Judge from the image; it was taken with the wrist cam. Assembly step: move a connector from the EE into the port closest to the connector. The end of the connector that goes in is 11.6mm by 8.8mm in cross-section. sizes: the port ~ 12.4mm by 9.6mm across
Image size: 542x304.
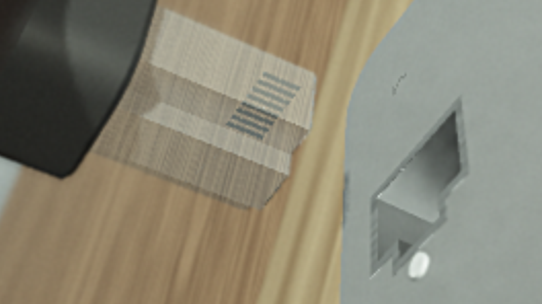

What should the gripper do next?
Tilt the connector's tail end 2° up in the image, pivoting on its tip. Turn it 4° counterclockwise, as seen from its tail end. Move the connector 1.5 mm up in the image and 4.6 mm towards the camera. Then push it straight in.
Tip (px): [282, 143]
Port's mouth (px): [416, 185]
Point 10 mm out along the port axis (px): [314, 138]
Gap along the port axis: 10.9 mm
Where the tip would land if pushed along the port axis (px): [390, 192]
